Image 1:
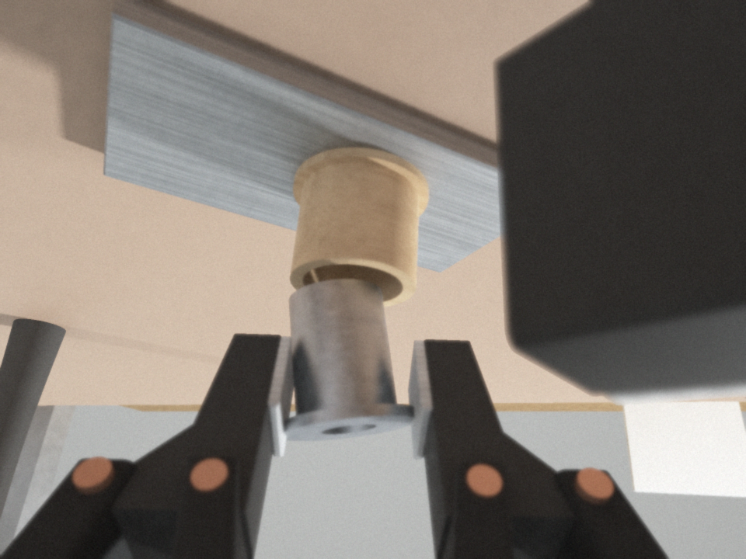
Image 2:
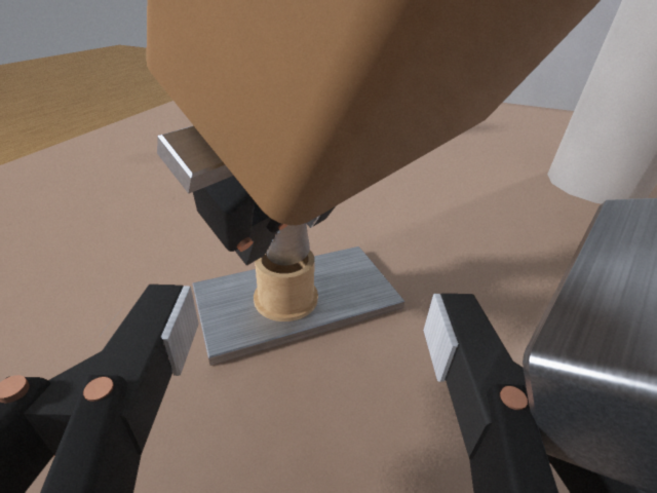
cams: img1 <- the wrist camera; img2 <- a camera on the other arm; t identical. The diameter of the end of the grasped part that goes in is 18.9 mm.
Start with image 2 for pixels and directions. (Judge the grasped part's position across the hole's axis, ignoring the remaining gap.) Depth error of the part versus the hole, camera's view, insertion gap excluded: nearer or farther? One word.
farther

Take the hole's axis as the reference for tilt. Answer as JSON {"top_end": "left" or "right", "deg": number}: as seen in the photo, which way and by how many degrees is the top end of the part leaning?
{"top_end": "left", "deg": 7.9}

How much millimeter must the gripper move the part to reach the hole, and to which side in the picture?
1.5 mm to the left

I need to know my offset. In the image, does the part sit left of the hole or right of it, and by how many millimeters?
Right of it, 1.5 mm

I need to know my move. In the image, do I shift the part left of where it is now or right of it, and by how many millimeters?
Left of it, 1.5 mm

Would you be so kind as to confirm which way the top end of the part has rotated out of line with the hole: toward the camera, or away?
Toward
